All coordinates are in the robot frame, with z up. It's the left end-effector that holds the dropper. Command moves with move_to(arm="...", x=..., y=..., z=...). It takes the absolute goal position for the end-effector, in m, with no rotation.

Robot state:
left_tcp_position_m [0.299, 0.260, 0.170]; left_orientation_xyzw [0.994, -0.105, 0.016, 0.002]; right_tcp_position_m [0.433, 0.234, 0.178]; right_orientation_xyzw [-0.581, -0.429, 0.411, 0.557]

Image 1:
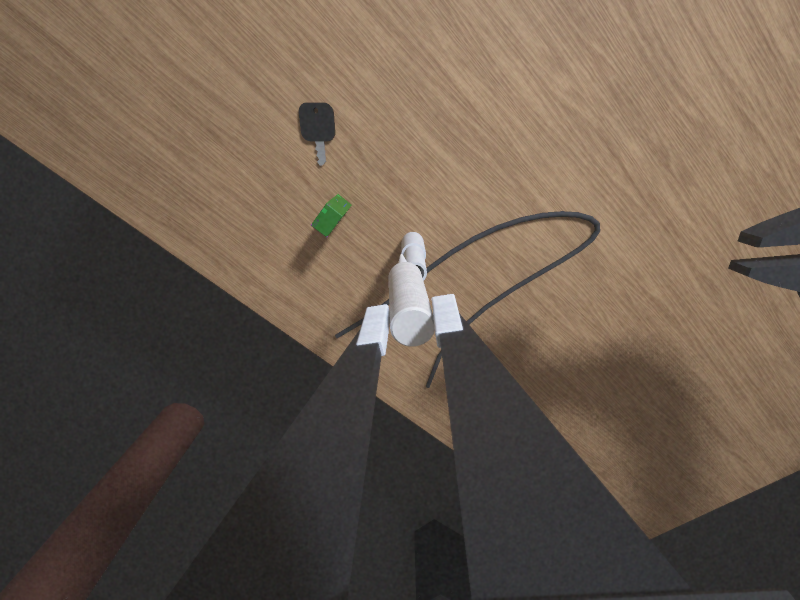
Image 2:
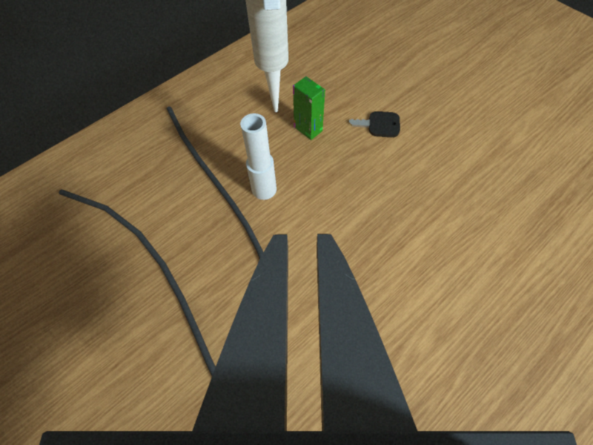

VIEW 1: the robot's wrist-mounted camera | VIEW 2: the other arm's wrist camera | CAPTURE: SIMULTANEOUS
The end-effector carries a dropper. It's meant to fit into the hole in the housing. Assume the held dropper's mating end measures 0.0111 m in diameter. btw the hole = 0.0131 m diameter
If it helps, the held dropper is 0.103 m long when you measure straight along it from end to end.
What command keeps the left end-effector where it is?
move_to(arm="left", x=0.299, y=0.260, z=0.170)

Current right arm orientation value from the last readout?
[-0.581, -0.429, 0.411, 0.557]
